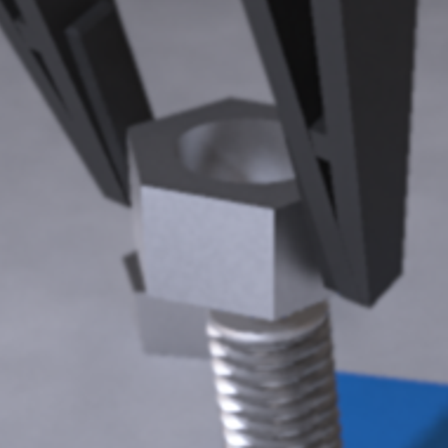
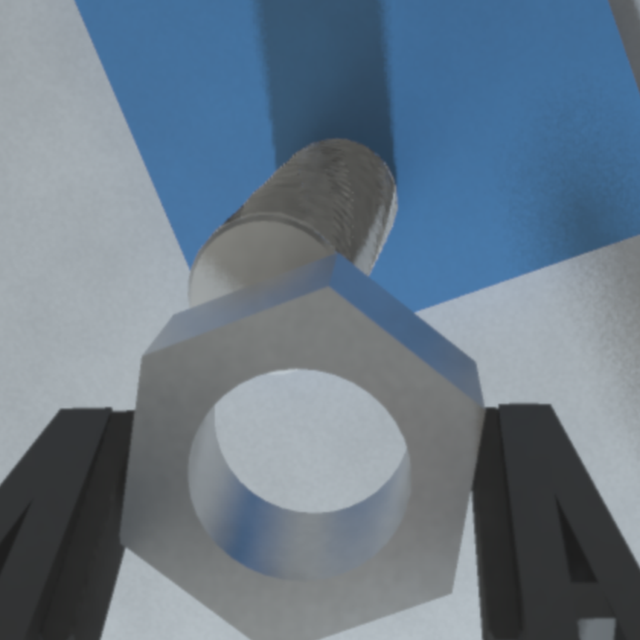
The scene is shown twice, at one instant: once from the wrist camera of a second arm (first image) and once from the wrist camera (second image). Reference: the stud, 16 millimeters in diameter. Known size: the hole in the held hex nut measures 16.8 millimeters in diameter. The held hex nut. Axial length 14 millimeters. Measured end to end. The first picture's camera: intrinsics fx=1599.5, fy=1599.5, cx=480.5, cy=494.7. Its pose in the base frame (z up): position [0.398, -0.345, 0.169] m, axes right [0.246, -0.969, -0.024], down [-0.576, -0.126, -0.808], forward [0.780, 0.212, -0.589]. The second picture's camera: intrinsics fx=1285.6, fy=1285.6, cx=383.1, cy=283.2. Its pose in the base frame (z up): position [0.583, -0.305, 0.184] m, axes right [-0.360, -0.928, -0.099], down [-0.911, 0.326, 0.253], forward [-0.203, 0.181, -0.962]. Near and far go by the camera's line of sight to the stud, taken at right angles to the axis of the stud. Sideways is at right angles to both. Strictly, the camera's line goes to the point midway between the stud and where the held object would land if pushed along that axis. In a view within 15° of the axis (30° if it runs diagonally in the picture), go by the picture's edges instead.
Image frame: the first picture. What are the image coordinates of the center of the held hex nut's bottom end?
[252, 258]
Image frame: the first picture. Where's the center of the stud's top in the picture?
[267, 305]
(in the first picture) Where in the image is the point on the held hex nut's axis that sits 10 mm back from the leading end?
[250, 179]
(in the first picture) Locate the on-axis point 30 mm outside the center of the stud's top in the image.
[240, 75]
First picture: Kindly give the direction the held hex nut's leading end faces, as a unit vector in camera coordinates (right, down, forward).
[-0.07, 0.80, 0.59]
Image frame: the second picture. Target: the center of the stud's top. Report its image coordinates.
[267, 297]
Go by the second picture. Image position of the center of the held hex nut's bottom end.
[312, 420]
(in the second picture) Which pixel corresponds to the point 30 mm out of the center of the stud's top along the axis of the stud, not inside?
[188, 410]
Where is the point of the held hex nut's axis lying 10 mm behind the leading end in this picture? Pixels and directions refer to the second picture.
[303, 460]
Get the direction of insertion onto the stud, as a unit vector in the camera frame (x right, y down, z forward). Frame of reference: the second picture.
[0.10, -0.25, 0.96]
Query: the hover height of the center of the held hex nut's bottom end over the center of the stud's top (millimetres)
11.6
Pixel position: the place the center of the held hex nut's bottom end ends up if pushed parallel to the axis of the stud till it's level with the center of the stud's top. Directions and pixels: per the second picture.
[331, 376]
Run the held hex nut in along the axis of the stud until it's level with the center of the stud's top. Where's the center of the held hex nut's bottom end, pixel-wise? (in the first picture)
[262, 343]
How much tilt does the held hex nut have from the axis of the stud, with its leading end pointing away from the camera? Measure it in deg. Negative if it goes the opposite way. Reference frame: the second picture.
+4.6
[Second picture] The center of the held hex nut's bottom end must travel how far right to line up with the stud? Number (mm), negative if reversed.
-8.8
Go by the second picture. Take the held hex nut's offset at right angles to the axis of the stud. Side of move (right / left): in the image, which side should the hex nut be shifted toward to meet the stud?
Left
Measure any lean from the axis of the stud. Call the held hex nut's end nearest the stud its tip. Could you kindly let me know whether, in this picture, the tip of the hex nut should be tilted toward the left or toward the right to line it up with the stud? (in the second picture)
The tip should be tilted toward the right.
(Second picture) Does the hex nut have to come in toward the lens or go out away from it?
in
